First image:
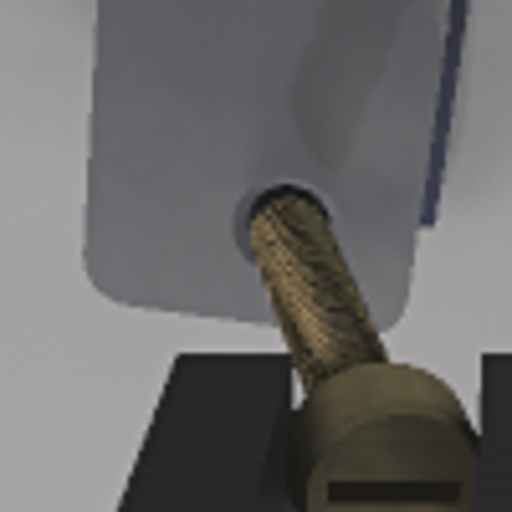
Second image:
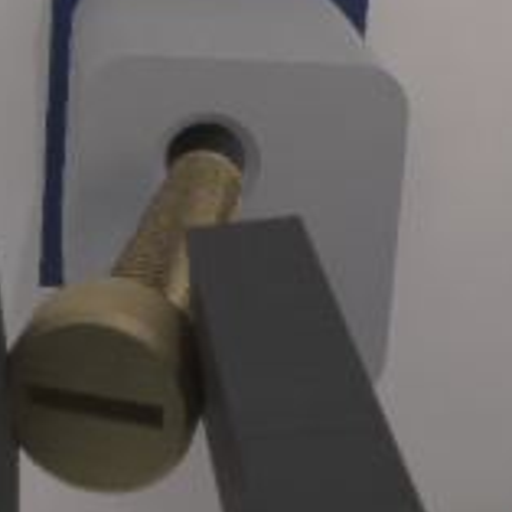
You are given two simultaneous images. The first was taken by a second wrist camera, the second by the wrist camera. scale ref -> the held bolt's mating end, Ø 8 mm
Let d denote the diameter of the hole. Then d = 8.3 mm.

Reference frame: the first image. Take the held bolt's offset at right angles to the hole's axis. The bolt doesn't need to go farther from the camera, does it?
Yes, it does.
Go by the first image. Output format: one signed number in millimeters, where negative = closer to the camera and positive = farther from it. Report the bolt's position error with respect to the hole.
-1
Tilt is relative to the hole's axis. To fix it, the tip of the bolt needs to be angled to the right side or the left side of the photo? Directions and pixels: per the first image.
It needs to be angled to the right side.
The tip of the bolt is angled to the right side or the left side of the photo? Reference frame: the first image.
It is angled to the left side.
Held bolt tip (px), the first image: (288, 232)
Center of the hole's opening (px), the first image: (287, 228)
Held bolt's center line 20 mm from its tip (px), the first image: (325, 322)
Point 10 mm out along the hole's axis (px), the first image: (276, 271)
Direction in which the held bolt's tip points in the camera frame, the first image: [-0.27, -0.44, 0.86]
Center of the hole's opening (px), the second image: (206, 164)
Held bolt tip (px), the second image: (205, 186)
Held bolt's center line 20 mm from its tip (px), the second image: (168, 260)
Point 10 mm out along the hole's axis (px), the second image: (216, 196)
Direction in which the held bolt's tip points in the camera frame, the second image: [0.29, -0.23, 0.93]
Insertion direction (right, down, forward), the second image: [0.02, -0.21, 0.98]
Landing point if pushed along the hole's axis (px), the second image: (201, 175)
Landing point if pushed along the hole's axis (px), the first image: (292, 218)
